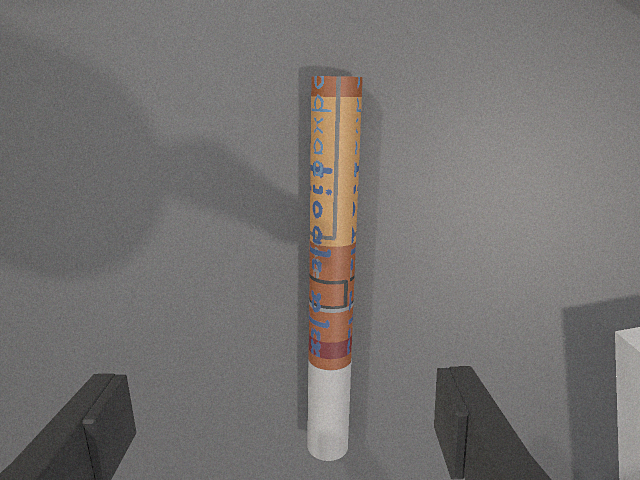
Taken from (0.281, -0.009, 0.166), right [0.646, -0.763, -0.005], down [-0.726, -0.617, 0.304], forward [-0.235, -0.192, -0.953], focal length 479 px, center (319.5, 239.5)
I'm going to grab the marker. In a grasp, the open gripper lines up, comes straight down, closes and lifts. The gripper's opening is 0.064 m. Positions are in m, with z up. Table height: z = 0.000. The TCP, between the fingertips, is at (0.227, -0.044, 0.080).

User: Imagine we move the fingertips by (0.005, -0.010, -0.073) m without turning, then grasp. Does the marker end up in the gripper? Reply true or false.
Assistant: true

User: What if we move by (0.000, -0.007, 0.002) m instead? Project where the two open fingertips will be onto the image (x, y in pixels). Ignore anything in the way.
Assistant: (157, 429) and (462, 424)

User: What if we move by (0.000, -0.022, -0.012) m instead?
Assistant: (226, 423) and (489, 418)
